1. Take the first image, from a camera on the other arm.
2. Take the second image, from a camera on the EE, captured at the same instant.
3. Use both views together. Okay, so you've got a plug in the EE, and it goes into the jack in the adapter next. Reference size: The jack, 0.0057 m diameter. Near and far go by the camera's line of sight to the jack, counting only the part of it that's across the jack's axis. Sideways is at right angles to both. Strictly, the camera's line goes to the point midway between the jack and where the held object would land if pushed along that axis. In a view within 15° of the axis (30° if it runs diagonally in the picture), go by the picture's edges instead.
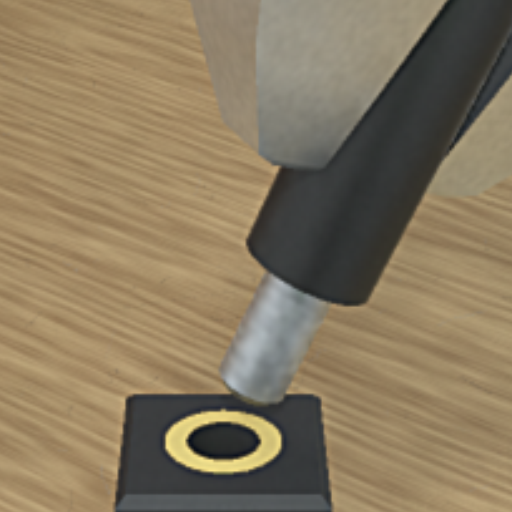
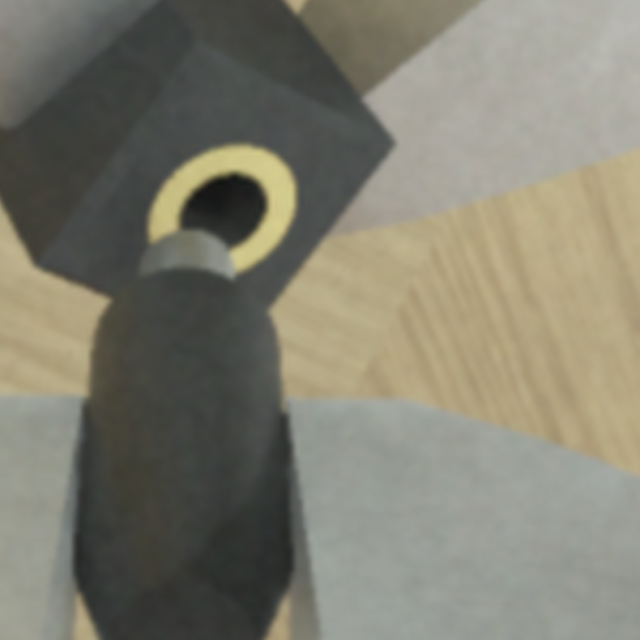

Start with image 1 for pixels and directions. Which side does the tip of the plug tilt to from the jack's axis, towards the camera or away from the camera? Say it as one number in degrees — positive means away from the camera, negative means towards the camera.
-3
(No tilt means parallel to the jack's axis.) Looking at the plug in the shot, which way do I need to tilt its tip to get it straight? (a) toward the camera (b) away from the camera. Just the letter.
b
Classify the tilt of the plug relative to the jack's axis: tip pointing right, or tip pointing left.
left
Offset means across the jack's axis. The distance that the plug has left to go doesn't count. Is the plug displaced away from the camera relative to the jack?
Yes
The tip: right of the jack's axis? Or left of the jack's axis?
right
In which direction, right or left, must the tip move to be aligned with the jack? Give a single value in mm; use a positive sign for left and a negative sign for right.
1.8
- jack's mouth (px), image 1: (223, 441)
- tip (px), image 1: (246, 391)
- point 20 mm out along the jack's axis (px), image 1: (223, 192)
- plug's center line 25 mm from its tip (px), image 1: (396, 91)
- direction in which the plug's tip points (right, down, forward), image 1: [-0.40, 0.76, 0.51]
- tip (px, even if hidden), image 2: (187, 267)
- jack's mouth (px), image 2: (222, 213)
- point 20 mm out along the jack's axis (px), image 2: (359, 422)
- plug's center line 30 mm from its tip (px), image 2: (183, 535)
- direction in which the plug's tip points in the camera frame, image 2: [0.00, -0.47, 0.88]
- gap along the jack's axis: 2.7 mm
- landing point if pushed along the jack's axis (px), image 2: (170, 241)
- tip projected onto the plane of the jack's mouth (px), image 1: (246, 421)
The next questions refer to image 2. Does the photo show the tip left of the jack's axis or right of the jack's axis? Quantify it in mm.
left, 3.4 mm
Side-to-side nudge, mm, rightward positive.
3.4 mm
